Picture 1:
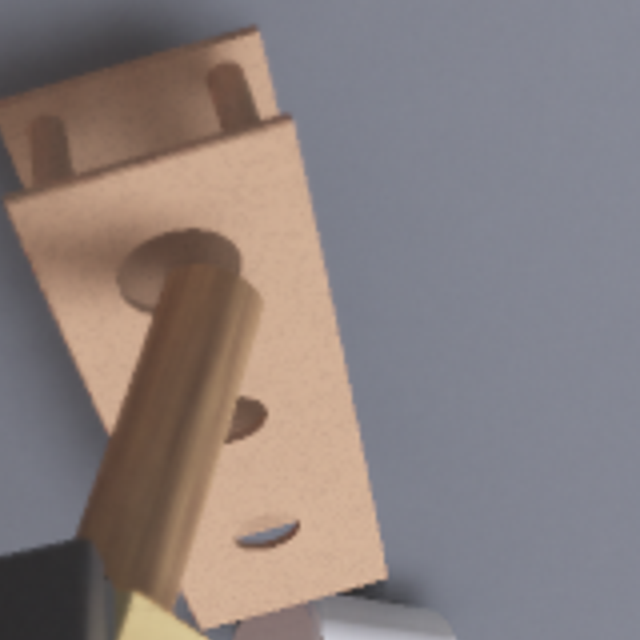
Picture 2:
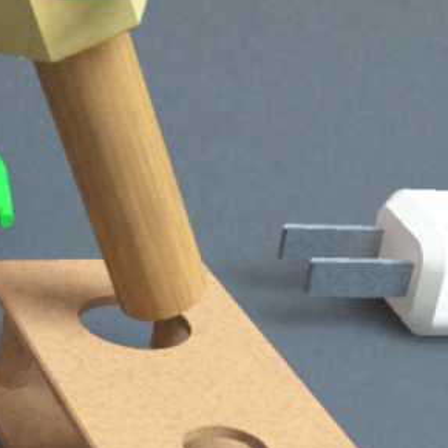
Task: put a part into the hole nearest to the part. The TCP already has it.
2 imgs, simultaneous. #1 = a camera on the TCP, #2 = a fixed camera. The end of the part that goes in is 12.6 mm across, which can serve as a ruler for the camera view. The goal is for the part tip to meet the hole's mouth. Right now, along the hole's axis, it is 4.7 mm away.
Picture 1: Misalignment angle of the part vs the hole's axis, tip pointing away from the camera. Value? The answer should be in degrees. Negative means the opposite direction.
-2
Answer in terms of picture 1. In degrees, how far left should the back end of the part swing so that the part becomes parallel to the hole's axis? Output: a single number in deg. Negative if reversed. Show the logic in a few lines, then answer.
Tip at (213, 296)
30 mm back along its center line: (144, 508)
If it were straight, that would be at (268, 497)
The difference has a component of 122.9 px left
At about 9.16 px/mm, that's 122.9 / 9.16 = 13.4 mm
Its back end leans asin(13.4 / 30) = 27° that way, so its tip points right
So: -27
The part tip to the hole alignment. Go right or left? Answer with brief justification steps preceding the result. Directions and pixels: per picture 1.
Tip at (213, 296), hole at (180, 274)
Gap along the axis ≈ 4.7 mm
Pushed straight in, it lands at (206, 268)
Its miss has a component of 26.8 px right
Scale that way ≈ 8.02 px/mm
Offset = 26.8 / 8.02 = 3.3 mm
So: left
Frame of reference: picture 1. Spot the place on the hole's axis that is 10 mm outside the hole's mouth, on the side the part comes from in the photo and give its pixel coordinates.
(195, 334)
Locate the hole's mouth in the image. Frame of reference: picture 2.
(134, 321)
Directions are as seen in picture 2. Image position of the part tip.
(163, 292)
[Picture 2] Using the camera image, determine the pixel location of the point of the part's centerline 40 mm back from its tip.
(79, 43)
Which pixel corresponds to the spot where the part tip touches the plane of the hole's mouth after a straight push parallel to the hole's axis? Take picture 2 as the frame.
(157, 322)
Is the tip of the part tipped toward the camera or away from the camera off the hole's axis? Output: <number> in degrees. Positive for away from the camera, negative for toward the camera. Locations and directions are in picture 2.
+13
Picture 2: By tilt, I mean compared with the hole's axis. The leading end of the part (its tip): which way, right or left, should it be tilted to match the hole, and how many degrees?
Left, 24°
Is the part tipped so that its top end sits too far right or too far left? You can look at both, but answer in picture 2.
left
